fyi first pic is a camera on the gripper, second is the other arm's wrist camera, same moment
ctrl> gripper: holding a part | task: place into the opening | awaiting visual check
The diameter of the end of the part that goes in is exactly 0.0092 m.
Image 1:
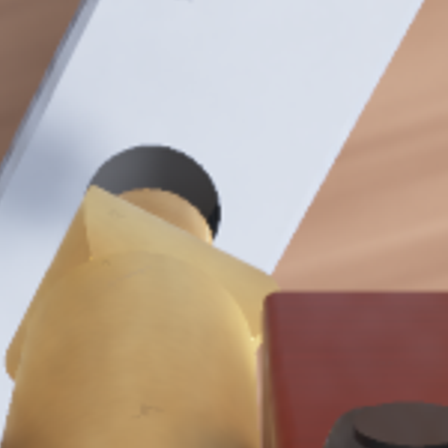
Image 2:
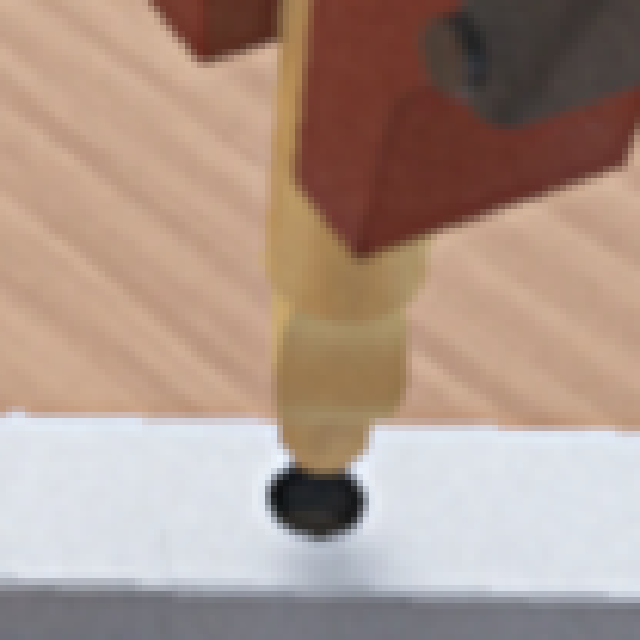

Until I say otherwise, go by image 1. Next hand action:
It's lined up and straight, so slide it straight in.
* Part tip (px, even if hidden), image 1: (148, 251)
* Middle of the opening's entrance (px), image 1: (151, 212)
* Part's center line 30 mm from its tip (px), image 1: (135, 404)
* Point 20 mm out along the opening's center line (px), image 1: (145, 298)
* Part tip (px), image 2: (323, 435)
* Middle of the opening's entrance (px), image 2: (316, 498)
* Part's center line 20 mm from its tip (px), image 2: (341, 287)
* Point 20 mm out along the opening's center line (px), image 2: (333, 362)
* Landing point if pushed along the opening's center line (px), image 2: (315, 499)
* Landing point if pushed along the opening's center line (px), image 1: (151, 211)

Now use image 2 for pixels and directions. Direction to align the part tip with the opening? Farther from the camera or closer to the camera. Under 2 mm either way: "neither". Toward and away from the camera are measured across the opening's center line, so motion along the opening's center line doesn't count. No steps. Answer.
neither

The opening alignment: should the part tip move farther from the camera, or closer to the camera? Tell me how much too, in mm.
0 mm
